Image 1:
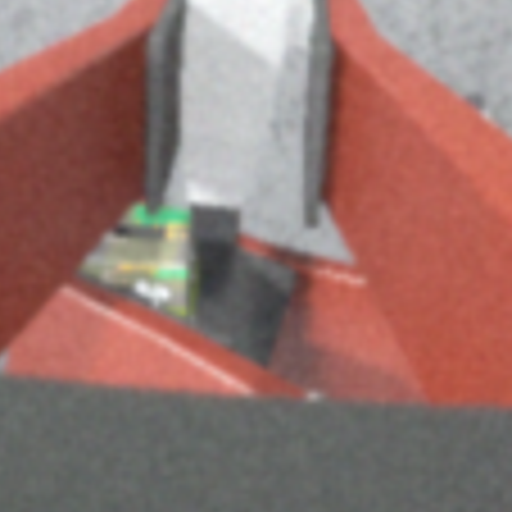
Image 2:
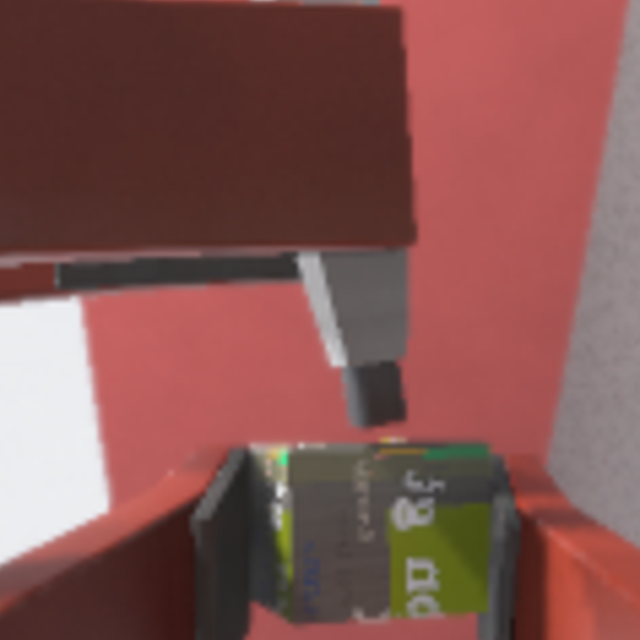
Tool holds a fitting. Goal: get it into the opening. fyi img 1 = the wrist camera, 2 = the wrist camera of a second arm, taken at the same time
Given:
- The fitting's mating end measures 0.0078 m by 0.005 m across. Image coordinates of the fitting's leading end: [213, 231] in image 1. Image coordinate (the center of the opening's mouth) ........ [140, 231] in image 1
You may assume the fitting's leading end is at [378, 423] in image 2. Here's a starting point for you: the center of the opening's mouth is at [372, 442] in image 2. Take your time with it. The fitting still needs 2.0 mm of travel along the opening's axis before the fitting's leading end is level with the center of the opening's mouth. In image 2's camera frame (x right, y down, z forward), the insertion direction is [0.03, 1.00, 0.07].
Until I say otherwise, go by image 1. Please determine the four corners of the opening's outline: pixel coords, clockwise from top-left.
[117, 222], [168, 226], [164, 240], [112, 236]
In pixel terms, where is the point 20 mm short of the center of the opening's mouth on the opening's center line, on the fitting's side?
[144, 110]
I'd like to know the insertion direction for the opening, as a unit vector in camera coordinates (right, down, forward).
[-0.06, 0.97, 0.25]
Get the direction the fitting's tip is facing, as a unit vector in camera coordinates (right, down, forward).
[-0.13, 0.91, 0.40]
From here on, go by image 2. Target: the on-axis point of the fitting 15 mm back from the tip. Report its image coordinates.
[356, 281]
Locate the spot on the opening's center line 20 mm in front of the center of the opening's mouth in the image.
[366, 267]
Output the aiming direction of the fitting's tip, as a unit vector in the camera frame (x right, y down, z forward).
[0.15, 0.97, 0.18]
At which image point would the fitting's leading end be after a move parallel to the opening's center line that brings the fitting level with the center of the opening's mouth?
[379, 442]
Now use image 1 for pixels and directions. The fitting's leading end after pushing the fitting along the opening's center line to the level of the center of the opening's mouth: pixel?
[212, 242]
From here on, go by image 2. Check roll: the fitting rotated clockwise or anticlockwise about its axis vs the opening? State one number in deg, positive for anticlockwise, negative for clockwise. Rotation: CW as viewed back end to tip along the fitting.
-2
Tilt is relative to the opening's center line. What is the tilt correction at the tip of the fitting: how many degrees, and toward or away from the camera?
6° toward the camera
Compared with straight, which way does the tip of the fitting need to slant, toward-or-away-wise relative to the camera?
Toward the camera
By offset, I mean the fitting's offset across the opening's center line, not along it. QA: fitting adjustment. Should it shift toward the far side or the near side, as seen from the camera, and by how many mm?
Far side, 11.9 mm
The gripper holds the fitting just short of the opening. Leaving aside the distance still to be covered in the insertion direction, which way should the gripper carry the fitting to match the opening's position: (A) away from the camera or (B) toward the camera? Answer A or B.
A
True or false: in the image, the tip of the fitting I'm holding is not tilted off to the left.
True
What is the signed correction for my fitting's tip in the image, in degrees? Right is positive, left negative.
-7°
